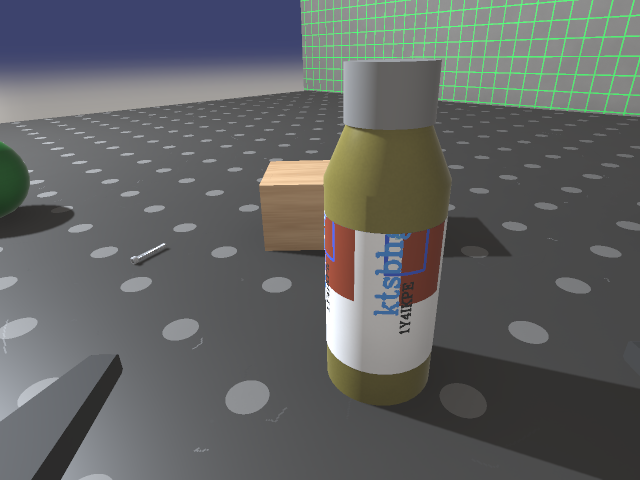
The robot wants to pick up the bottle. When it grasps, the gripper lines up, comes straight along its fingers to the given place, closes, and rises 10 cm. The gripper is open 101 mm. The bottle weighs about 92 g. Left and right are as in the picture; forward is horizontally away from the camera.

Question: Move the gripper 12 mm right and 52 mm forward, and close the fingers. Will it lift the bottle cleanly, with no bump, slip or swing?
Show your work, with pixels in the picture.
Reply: Open fingertips: (232, 245) and (551, 237)
Their height above the table: 63 mm
Way in: clear.
The fingers overlap it by 8 mm from their tips.
They meet a corner or a slope.
That's too steep for friction to hold.
Answer: No.
